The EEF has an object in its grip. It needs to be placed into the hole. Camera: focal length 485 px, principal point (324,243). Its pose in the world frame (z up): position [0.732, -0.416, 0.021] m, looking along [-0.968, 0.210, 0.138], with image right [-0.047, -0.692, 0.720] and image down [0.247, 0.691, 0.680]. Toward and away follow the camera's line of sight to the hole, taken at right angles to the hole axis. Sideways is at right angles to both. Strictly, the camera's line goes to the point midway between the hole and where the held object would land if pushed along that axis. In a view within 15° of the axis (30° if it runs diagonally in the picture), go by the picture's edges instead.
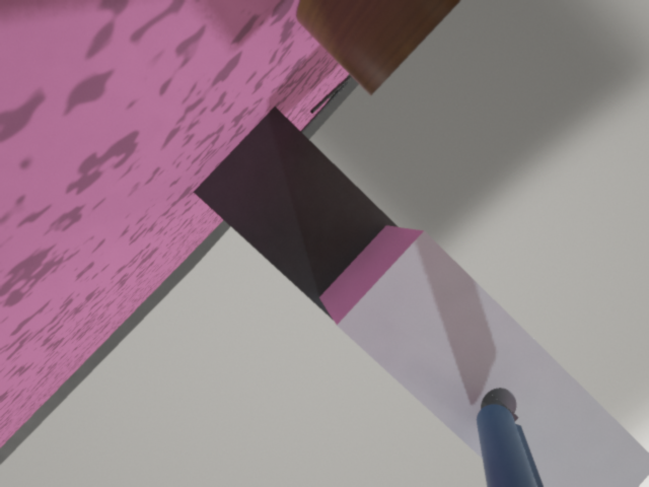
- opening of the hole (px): (498,406)
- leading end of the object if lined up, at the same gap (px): (504,411)

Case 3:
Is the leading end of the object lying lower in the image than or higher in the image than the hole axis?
lower

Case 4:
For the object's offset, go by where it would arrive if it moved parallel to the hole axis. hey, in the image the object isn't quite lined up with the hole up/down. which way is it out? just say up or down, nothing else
down

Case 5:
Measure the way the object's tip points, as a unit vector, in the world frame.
[-0.96, 0.00, 0.27]

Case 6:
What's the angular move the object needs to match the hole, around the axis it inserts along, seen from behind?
30 degrees clockwise

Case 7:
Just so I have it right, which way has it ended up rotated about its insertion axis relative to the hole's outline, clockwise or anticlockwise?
Anticlockwise
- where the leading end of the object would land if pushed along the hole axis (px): (489,416)

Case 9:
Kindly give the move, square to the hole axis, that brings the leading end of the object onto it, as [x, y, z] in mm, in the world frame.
[-0.9, -3.7, 0.0]
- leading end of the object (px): (495,422)

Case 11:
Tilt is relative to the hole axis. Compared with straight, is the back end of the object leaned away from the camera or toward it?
Toward the camera

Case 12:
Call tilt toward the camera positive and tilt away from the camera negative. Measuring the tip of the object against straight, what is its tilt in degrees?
-16°
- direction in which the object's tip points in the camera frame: [0.24, -0.06, 0.97]
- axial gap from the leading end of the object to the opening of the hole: 3 mm

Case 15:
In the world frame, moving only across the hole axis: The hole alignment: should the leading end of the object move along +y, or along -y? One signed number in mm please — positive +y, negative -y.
-4

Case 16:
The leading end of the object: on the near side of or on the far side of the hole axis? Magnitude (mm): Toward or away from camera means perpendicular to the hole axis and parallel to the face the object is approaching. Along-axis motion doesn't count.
0 mm
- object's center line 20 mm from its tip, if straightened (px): (536,459)
